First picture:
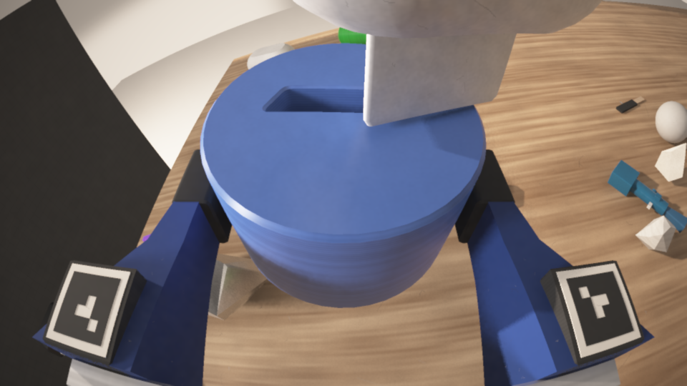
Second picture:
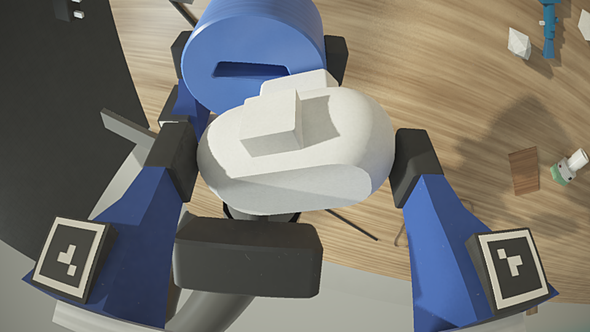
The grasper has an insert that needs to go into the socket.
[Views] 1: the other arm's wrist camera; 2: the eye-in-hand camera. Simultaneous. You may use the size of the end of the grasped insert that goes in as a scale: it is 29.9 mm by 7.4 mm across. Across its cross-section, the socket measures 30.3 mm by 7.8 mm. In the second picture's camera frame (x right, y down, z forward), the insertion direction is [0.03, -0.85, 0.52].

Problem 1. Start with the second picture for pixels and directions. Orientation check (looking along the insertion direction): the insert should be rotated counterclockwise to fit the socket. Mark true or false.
False

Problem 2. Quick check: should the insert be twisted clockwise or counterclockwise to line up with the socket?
clockwise
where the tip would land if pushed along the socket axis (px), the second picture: (296, 79)

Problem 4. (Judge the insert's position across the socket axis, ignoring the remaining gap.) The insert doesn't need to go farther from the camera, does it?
No, it doesn't.
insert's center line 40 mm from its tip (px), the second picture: (293, 175)
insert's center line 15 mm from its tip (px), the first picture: (441, 30)

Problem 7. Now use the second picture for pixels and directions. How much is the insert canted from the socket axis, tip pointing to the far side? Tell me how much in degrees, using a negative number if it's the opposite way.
2

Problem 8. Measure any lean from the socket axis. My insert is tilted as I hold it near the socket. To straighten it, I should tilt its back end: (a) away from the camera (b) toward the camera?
a
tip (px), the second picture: (296, 82)
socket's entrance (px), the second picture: (251, 72)
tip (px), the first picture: (428, 101)
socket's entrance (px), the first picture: (343, 98)
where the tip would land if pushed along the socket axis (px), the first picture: (427, 107)
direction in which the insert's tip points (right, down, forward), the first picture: [0.00, 0.62, 0.78]
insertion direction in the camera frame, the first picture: [0.00, 0.59, 0.81]

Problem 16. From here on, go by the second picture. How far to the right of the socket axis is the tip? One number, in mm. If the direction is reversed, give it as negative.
16.5

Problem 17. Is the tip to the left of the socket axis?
no
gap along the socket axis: 1.5 mm

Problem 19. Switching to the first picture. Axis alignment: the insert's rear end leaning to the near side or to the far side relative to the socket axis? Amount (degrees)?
far side, 2°

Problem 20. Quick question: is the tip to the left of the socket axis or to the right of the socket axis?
right
